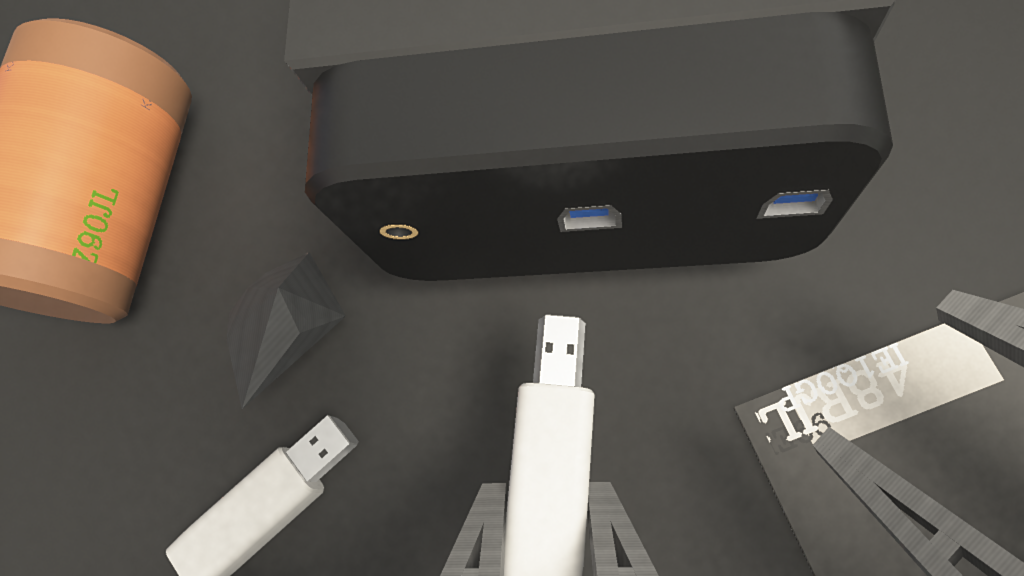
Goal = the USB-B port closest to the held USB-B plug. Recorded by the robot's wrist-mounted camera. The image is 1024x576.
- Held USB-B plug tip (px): [561, 321]
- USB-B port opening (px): [589, 218]
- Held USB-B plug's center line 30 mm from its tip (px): [547, 502]
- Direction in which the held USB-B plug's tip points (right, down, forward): [0.10, -0.95, 0.31]
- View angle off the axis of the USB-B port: 68°
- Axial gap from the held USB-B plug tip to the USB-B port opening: 15.6 mm
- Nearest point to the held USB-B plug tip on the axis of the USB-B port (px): [593, 308]
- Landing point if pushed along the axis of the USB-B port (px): [559, 236]
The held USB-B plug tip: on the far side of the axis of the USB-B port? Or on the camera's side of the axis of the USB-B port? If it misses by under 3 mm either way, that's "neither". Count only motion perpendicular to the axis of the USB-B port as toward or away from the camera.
Far side
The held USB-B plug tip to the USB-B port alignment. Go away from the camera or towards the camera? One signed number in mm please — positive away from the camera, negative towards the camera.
-7.5
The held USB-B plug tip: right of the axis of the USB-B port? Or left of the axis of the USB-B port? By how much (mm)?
Left, 5.3 mm
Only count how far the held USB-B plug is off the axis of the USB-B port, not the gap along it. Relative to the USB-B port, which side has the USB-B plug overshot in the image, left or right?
Left
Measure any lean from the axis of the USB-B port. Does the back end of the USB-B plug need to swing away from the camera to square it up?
Yes
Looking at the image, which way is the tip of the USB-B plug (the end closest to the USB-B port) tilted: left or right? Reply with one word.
right
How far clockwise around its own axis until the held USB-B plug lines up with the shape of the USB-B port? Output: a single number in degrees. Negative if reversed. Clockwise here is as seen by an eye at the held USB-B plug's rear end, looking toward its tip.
-6
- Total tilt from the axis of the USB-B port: 6°
